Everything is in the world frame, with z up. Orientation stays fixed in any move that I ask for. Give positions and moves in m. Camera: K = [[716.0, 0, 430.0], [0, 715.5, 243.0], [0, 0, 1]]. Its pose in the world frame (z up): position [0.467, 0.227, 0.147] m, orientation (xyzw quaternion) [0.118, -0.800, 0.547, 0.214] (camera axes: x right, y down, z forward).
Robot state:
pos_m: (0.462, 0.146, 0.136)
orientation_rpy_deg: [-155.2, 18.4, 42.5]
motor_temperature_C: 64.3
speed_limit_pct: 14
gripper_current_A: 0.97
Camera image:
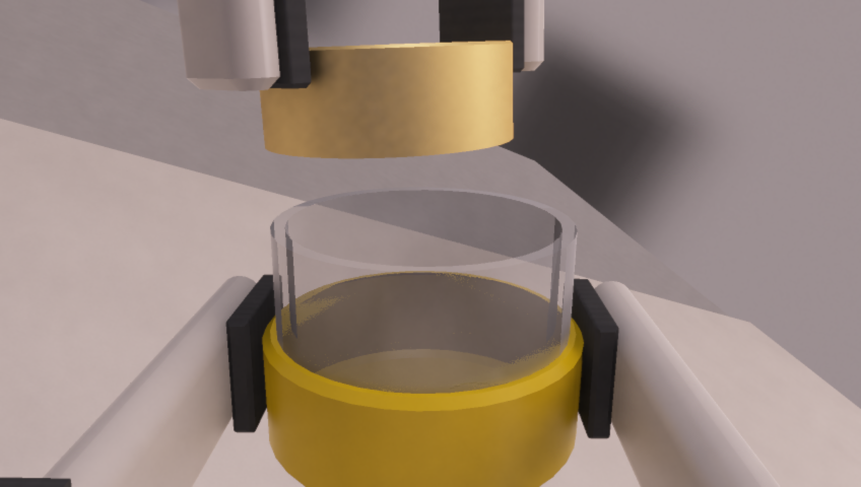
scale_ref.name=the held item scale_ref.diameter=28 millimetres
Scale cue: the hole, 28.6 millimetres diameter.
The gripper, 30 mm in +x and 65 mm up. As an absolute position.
(0.492, 0.146, 0.201)
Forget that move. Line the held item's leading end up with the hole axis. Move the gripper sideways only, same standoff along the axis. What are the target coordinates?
(0.459, 0.155, 0.138)
